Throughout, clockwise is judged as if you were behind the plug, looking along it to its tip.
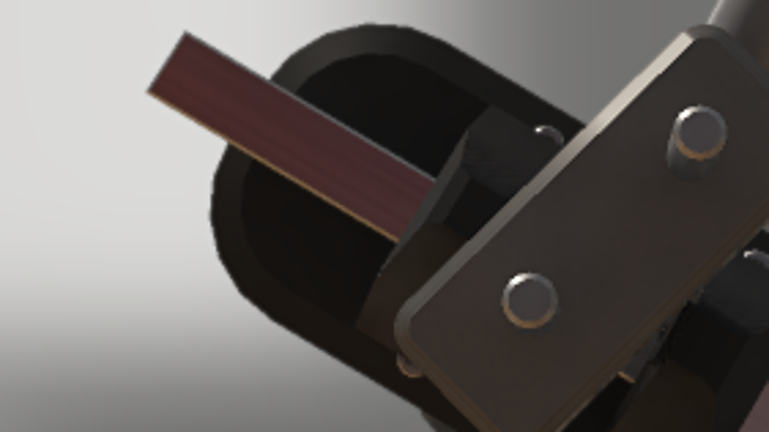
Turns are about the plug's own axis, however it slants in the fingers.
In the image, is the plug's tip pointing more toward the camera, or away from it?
toward
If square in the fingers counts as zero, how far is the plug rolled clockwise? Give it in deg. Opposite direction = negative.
-15
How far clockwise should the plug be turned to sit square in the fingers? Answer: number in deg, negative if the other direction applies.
15
